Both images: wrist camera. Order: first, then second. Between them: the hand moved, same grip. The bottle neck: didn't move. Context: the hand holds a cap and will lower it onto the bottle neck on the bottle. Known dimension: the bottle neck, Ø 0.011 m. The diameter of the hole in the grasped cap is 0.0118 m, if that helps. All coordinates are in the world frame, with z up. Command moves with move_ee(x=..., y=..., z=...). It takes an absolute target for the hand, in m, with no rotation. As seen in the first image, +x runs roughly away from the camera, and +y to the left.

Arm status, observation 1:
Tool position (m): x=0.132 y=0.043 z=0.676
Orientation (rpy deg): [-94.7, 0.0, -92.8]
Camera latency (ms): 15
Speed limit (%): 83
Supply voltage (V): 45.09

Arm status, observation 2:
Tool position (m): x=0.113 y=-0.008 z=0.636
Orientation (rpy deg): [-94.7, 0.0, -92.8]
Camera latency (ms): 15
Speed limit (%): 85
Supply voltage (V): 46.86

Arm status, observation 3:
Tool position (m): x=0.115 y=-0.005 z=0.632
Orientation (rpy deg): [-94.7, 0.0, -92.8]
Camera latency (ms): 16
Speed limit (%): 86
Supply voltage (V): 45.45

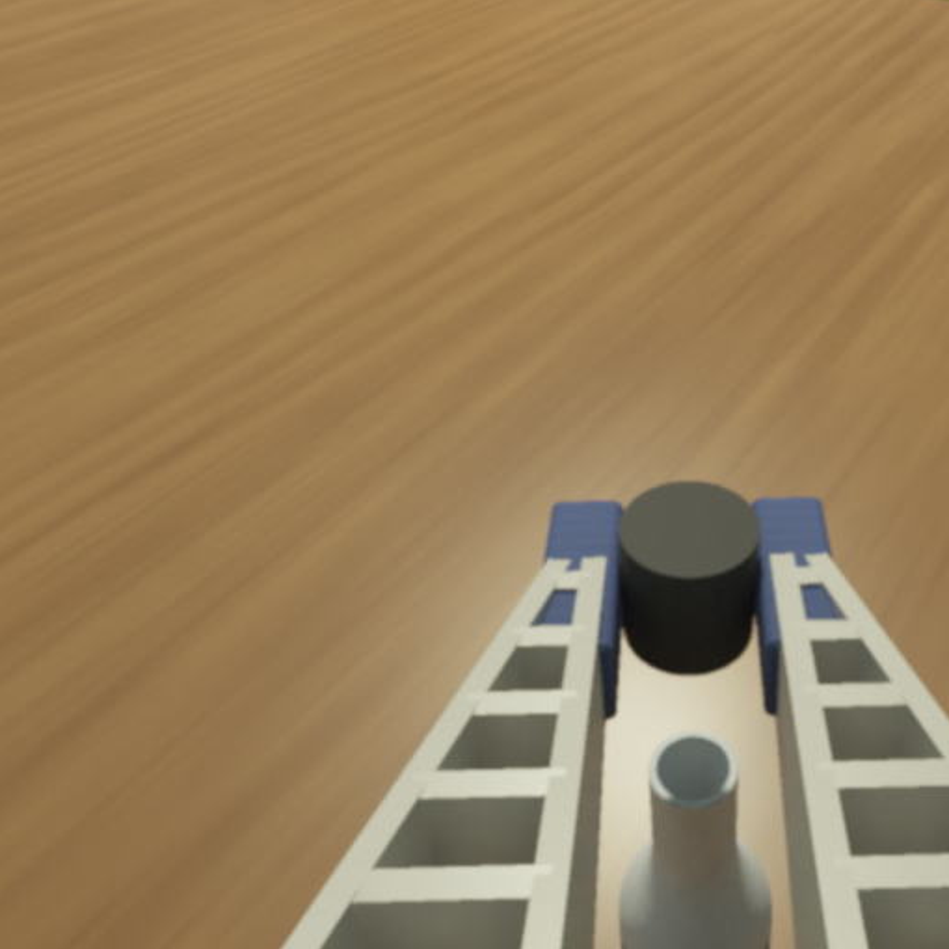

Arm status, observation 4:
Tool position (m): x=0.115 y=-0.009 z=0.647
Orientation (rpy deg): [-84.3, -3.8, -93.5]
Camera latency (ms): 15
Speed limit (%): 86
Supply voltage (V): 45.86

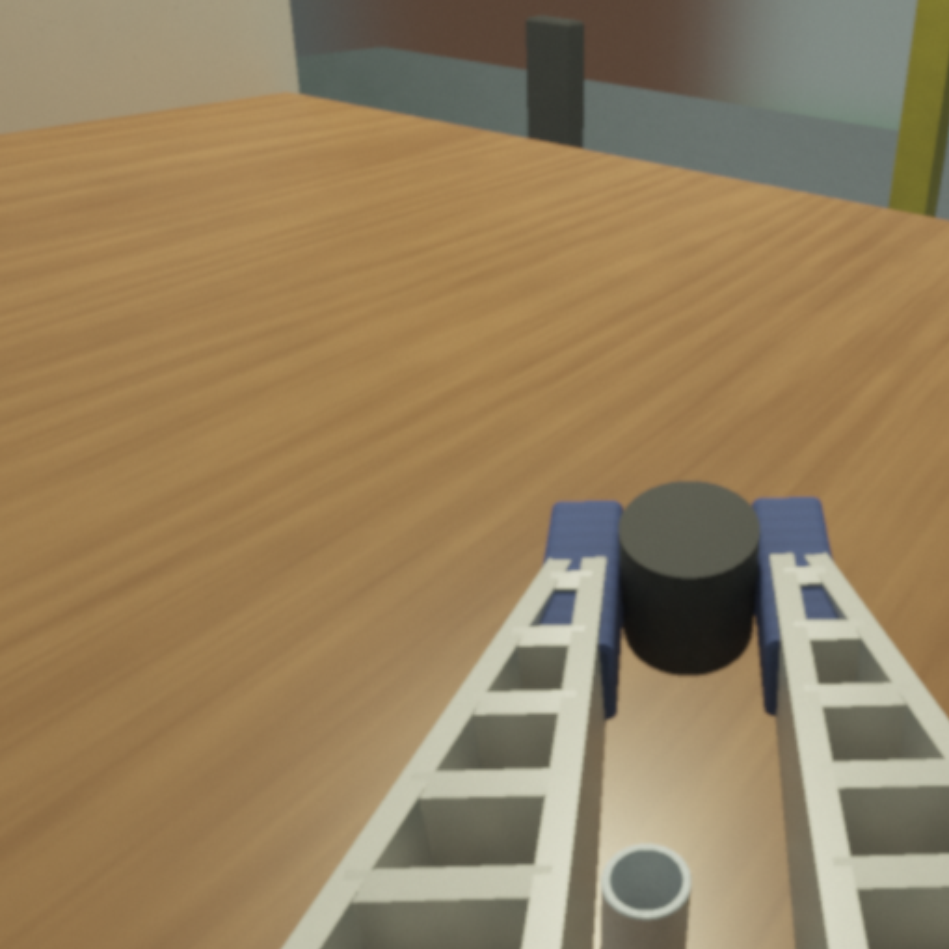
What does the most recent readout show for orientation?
[-84.3, -3.8, -93.5]
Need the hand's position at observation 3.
x=0.115 y=-0.005 z=0.632
